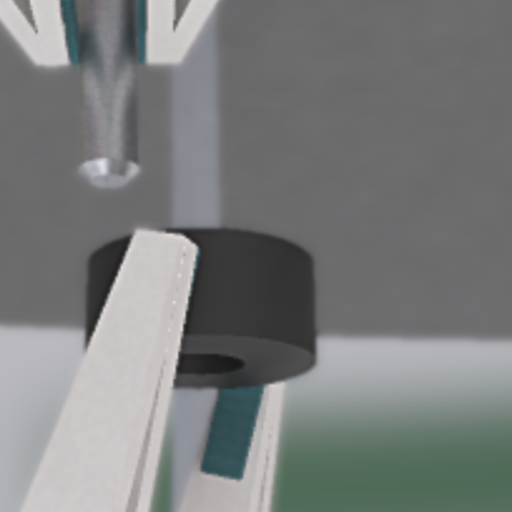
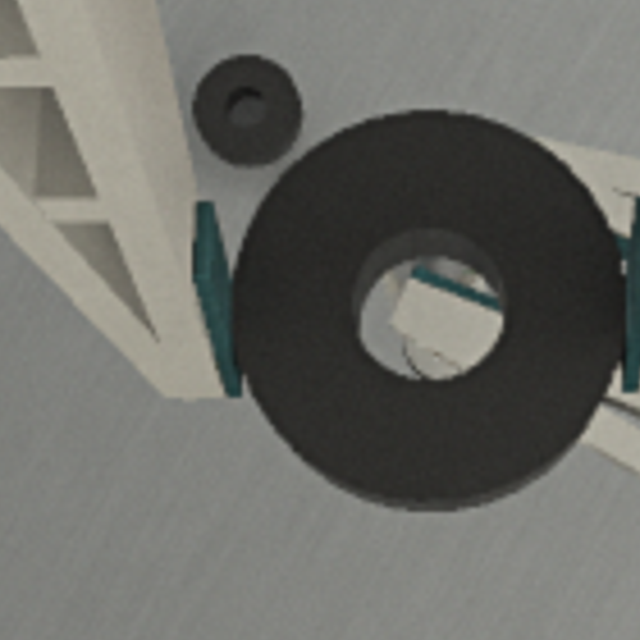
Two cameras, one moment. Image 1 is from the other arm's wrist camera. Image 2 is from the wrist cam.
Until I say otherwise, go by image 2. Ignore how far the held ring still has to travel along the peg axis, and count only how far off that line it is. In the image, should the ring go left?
Yes
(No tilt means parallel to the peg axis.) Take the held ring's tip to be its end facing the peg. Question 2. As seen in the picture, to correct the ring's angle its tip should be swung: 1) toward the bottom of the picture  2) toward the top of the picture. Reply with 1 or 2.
2
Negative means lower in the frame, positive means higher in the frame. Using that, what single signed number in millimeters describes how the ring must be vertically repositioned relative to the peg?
+9.9 mm
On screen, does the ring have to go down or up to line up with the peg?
Up
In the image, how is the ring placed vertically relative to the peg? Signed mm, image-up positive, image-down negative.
-9.9 mm
